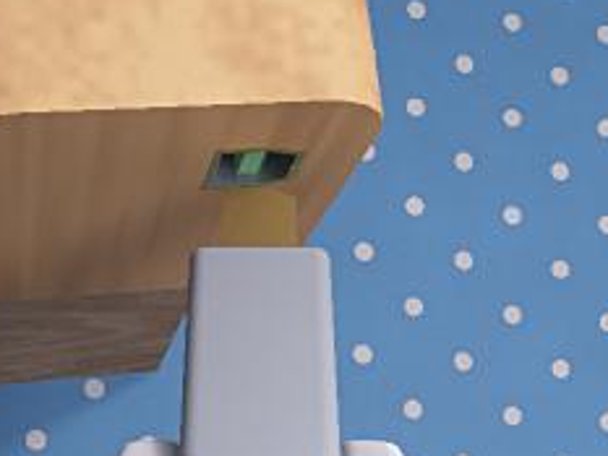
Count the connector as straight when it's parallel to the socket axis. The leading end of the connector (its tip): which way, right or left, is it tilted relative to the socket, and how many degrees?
Right, 5°
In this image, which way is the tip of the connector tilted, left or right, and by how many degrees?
Right, 5 degrees
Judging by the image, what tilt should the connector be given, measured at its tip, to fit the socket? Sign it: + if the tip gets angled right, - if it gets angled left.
-5°
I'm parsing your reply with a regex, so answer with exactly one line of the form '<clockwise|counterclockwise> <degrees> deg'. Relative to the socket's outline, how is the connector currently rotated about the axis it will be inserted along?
counterclockwise 9 deg
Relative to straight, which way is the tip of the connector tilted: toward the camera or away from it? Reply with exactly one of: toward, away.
away
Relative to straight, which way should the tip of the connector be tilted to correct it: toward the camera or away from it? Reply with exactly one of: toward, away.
toward
